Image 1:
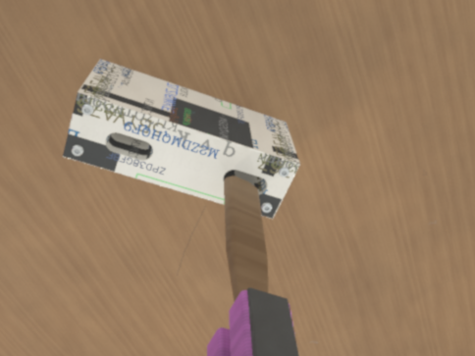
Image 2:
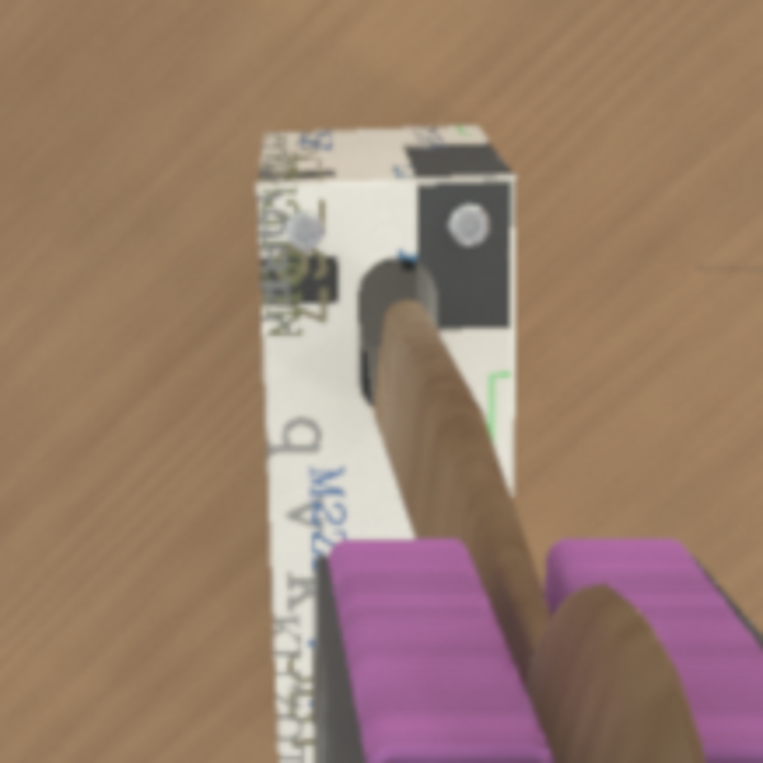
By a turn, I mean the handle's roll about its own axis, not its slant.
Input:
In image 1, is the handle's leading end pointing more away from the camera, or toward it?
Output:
away
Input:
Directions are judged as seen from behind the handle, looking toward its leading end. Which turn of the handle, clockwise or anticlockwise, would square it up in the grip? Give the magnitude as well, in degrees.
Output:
4.9° anticlockwise
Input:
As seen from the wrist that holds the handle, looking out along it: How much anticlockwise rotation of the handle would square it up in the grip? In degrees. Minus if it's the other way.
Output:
4.9
